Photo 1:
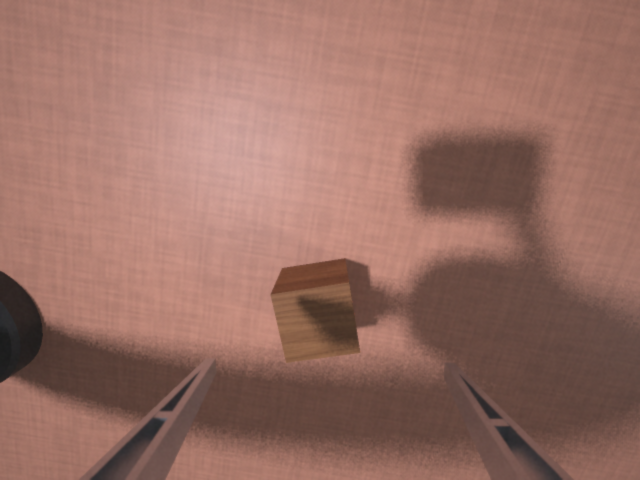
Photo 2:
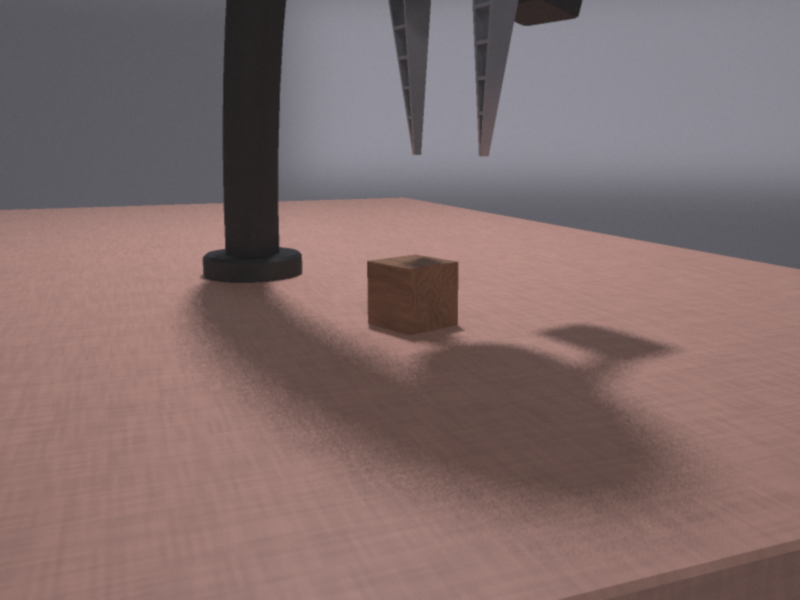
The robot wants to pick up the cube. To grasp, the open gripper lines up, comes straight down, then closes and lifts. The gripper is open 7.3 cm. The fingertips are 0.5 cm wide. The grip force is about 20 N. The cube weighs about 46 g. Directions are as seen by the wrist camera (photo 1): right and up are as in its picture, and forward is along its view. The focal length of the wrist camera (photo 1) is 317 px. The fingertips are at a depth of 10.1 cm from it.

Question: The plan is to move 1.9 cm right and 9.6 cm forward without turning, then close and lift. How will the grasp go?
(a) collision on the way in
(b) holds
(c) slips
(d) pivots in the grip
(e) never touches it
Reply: a

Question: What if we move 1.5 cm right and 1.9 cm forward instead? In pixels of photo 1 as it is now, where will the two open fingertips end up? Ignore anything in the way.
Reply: [270, 345] and [463, 349]
